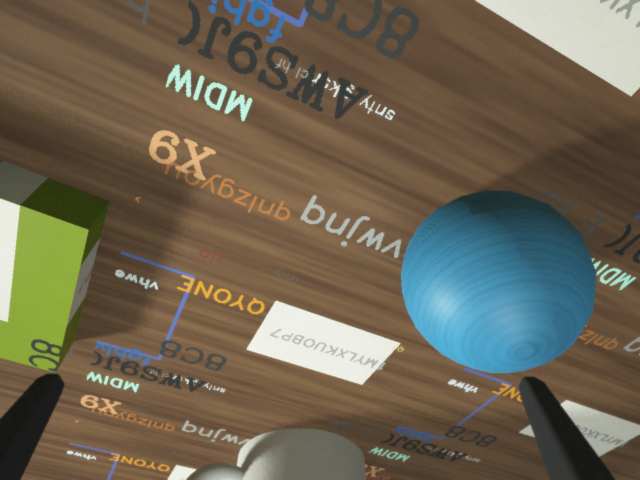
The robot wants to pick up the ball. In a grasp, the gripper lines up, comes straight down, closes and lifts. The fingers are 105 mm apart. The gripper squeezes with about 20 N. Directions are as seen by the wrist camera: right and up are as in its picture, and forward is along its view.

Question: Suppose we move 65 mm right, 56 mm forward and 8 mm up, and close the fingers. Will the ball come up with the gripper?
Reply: Yes.
